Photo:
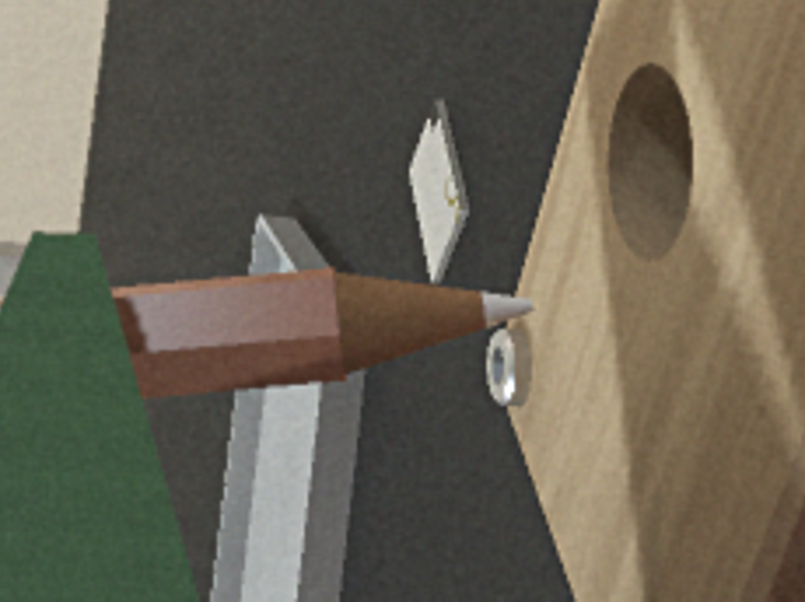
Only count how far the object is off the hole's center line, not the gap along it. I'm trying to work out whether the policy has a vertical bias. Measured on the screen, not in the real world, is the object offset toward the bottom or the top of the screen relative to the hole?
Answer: Bottom
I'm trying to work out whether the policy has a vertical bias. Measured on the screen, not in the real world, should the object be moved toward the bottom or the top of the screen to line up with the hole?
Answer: Top
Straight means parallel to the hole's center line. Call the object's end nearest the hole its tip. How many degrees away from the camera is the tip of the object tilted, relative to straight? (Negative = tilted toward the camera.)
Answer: -15°
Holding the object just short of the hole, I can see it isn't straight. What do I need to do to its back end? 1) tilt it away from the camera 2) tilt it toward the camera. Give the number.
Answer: 2
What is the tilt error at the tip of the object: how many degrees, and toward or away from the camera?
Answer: 15° toward the camera
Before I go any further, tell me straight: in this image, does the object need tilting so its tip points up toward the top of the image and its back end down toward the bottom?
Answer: No
